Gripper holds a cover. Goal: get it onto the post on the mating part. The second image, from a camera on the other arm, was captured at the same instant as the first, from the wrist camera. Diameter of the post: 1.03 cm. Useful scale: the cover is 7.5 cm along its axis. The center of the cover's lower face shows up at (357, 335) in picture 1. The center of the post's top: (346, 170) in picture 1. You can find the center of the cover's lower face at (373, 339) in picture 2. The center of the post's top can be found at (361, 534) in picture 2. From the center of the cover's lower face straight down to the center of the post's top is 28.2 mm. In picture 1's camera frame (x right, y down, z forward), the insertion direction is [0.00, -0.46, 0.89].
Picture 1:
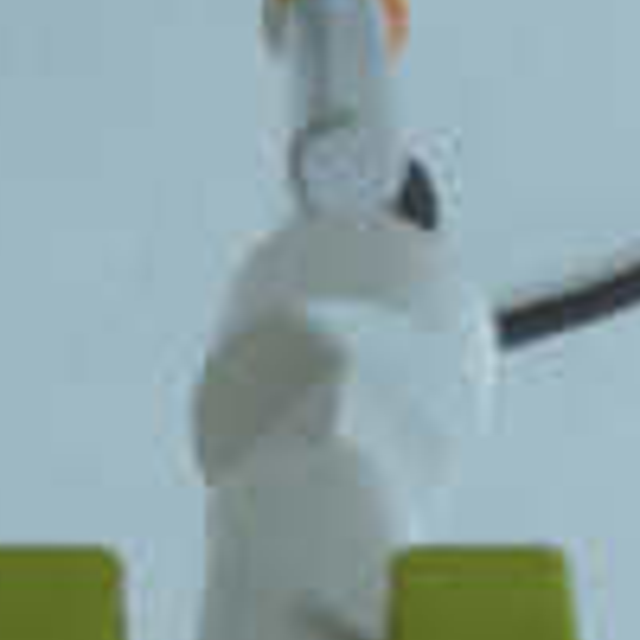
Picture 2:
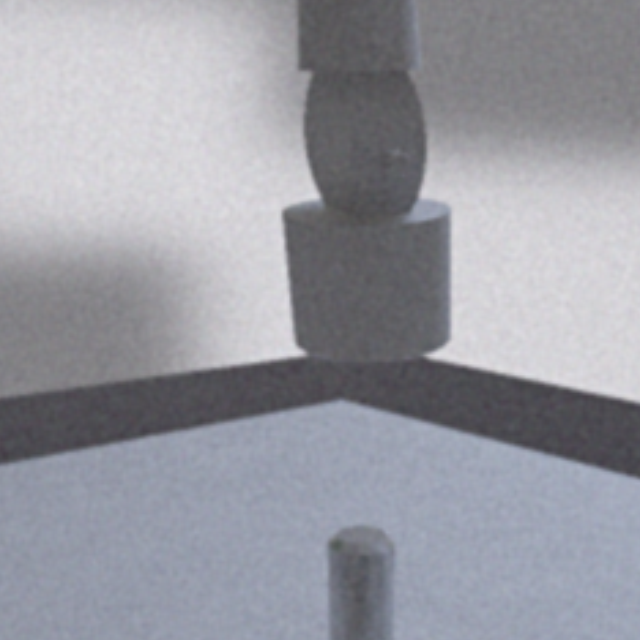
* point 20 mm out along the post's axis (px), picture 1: (354, 270)
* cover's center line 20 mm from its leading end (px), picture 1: (331, 461)
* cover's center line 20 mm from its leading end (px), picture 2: (364, 171)
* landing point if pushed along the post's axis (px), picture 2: (371, 536)
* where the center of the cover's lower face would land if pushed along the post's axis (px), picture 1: (346, 189)

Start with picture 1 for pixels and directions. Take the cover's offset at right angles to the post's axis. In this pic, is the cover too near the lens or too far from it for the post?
Too far

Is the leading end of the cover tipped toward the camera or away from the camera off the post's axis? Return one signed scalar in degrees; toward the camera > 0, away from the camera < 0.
-1

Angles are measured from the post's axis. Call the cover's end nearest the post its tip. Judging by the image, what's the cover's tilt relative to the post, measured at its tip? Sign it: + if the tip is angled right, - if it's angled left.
7°

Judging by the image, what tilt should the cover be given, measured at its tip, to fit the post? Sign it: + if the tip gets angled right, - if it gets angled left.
-7°

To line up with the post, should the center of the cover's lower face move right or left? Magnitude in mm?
0 mm

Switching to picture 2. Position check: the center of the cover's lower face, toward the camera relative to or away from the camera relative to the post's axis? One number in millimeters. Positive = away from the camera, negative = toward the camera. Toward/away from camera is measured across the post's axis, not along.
-1
